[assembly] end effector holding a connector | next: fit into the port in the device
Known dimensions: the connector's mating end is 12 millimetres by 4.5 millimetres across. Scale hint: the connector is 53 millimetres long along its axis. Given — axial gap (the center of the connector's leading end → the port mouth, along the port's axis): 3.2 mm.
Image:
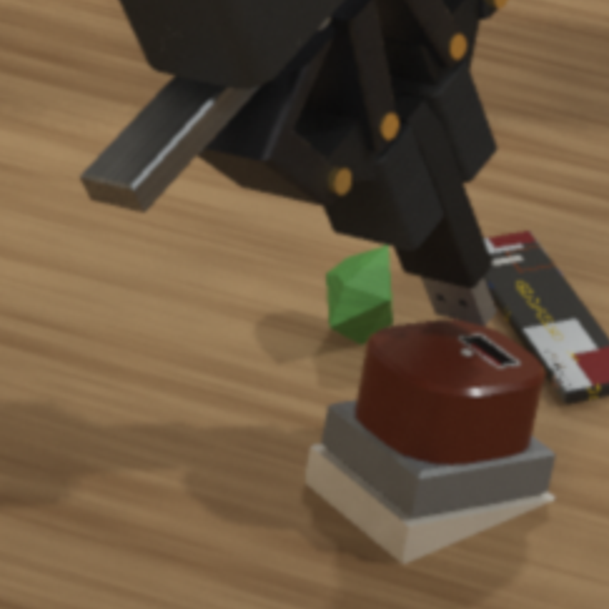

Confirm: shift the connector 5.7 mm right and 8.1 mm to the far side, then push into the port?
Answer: No. That move goes the wrong way. Tilt the connector's back end 24° right and 22° to the far side, pivoting on its leading end. Turn it 21° clockwise, as seen from its back end. Move the connector 5.7 mm right and 8.1 mm to the near side. Then slide it straight in.

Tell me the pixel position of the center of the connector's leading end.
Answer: [466, 313]

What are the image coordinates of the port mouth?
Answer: [488, 350]

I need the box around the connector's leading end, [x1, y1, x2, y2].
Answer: [434, 299, 497, 327]

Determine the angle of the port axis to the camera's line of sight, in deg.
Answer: 66°

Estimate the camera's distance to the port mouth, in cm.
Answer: 55.6 cm

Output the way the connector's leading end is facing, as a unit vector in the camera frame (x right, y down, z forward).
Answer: [0.16, 0.68, 0.71]

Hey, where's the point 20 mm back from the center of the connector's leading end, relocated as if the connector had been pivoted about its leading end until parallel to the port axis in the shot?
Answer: [484, 219]

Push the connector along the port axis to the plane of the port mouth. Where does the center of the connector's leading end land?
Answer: [463, 328]
